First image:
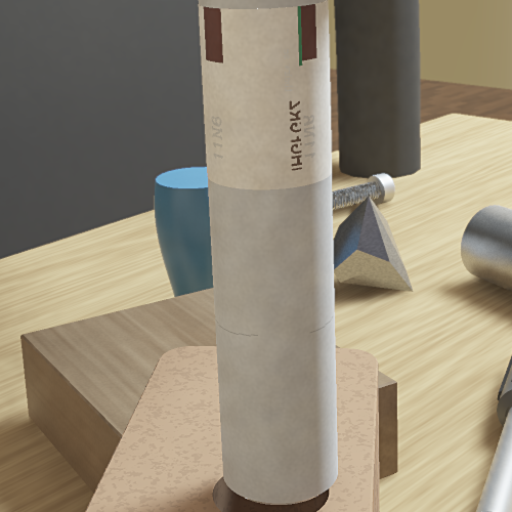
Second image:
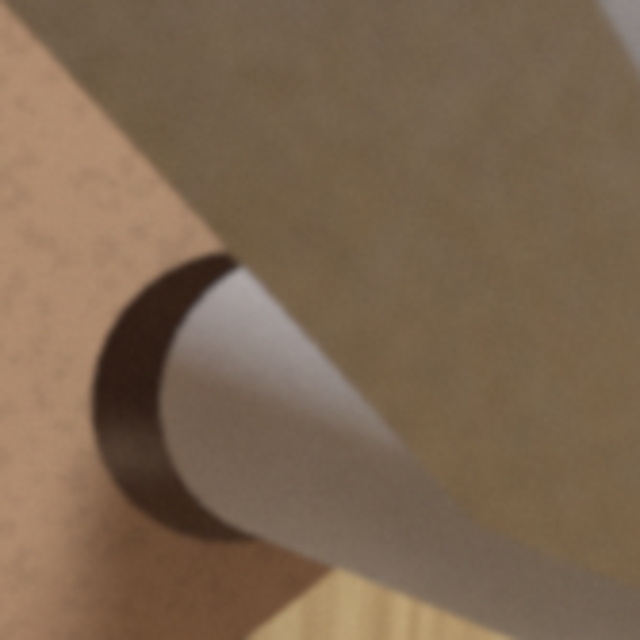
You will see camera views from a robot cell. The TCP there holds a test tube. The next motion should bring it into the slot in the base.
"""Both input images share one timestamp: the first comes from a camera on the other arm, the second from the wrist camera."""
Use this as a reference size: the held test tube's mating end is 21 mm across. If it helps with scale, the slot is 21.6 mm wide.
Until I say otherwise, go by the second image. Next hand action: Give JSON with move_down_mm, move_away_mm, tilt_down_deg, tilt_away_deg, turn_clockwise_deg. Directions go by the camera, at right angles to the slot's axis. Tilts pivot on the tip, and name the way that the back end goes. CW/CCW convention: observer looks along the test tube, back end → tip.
{"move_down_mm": 1.7, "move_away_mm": -0.8, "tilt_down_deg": 0, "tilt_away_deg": 0, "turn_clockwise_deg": 0}
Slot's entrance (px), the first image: (270, 491)
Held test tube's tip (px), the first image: (280, 476)
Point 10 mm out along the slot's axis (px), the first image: (268, 442)
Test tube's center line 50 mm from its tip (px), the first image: (271, 216)
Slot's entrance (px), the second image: (246, 399)
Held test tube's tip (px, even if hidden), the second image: (298, 394)
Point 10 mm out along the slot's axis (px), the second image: (355, 443)
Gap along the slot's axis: 3.0 mm
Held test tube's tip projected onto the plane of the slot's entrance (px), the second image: (265, 381)
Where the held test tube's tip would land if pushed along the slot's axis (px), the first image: (281, 491)
